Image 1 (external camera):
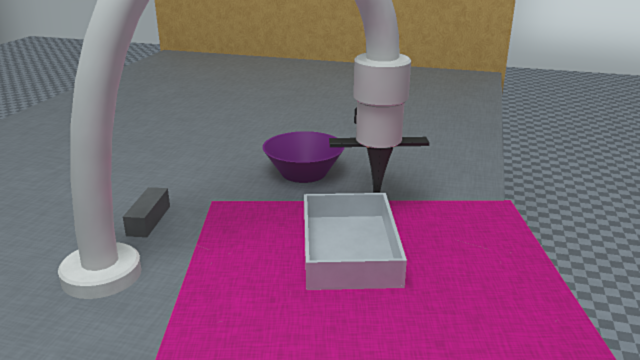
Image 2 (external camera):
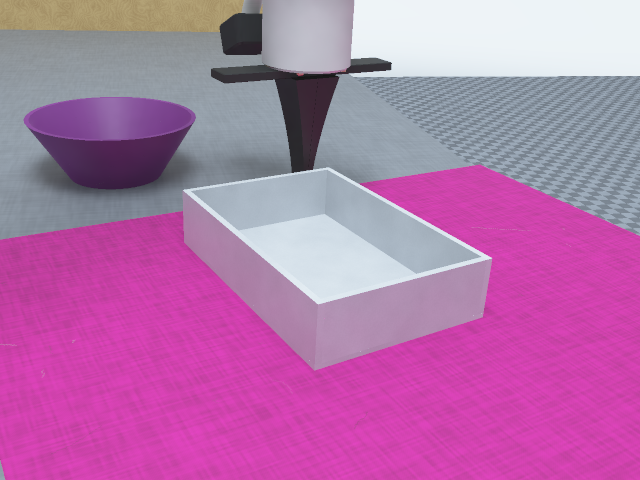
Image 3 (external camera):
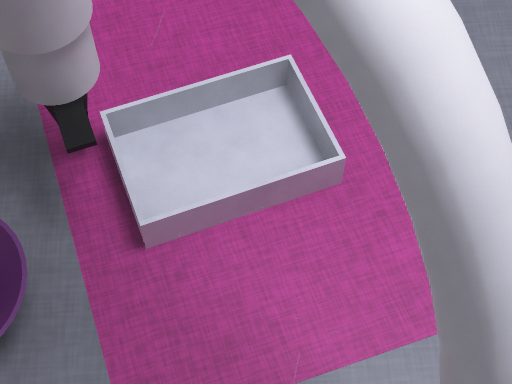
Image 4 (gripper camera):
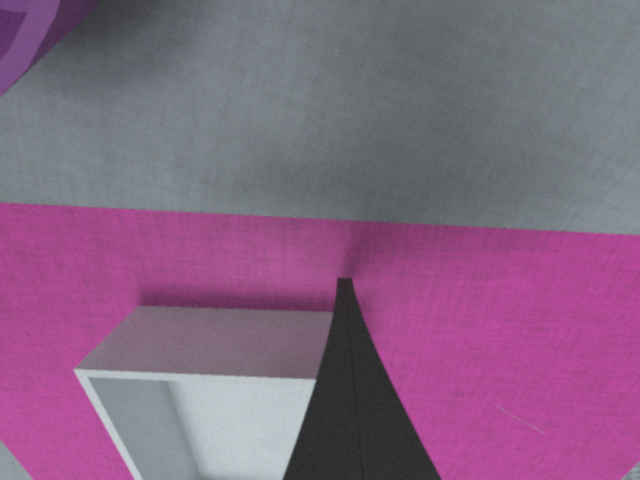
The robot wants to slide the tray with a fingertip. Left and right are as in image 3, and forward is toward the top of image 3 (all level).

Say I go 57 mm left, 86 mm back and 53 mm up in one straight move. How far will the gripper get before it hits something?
All the way
